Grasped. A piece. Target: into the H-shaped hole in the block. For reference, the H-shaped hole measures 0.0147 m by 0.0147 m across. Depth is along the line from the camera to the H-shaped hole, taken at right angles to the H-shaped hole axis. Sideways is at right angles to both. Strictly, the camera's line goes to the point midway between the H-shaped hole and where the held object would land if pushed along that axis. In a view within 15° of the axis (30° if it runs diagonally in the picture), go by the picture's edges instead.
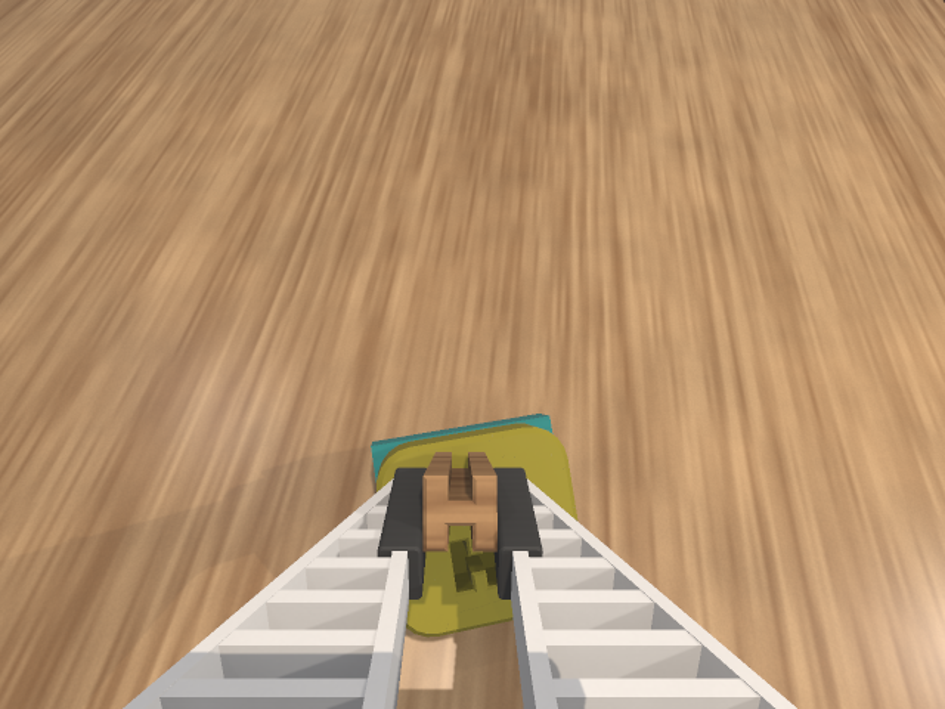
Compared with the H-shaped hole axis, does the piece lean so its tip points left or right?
right
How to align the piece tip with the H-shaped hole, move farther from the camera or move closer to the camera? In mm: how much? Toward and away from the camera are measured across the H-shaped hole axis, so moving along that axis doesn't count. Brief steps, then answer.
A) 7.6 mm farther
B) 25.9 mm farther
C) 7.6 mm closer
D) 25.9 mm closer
Tip at [460, 476], H-shaped hole at [477, 564]
Gap along the axis ≈ 2.4 mm
Pushed straight in, it lands at [459, 475]
Its miss has a component of 86.6 px closer to the camera
Scale that way ≈ 3.34 px/mm
Offset = 86.6 / 3.34 = 25.9 mm
Final answer: B
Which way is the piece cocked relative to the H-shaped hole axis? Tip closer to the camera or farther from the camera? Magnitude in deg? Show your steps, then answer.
Tip at [460, 476]
50 mm back along its center line: [460, 509]
If it were straight, that would be at [488, 519]
The difference has a component of 22.5 px closer to the camera
At about 4.93 px/mm, that's 22.5 / 4.93 = 4.6 mm
Its tail end leans asin(4.6 / 50) = 5° that way, so its tip points farther from the camera
Final answer: 5° farther
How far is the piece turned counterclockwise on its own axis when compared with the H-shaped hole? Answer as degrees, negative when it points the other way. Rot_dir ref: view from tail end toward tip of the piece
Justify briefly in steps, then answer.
Across its tip, its midline runs from [438, 476] to [482, 476]
Matched to the H-shaped hole, that would run from [438, 479] to [481, 472]
So it's rolled about 9° clockwise
Final answer: -9
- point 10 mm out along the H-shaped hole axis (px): [482, 576]
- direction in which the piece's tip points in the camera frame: [0.00, 0.09, 1.00]
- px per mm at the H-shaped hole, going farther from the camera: 3.3
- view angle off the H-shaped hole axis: 20°
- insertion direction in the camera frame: [-0.12, 0.05, 0.99]
